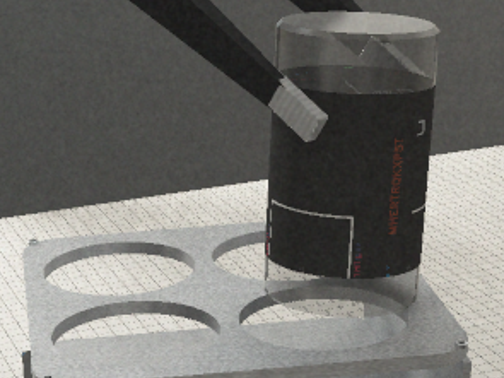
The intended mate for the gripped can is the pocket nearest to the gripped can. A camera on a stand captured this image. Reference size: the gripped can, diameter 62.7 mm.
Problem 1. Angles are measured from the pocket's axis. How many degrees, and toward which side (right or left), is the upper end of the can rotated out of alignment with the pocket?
4° to the right

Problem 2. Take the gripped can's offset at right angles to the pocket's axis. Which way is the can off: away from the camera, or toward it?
away

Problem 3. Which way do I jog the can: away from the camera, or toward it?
toward

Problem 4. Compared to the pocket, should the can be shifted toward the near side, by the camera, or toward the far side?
Toward the near side, 17.3 mm.

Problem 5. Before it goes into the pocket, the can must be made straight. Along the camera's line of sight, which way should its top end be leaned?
Toward the camera

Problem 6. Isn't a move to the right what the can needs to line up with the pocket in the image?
No

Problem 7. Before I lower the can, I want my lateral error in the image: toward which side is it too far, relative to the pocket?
The right.

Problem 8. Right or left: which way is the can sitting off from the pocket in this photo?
right
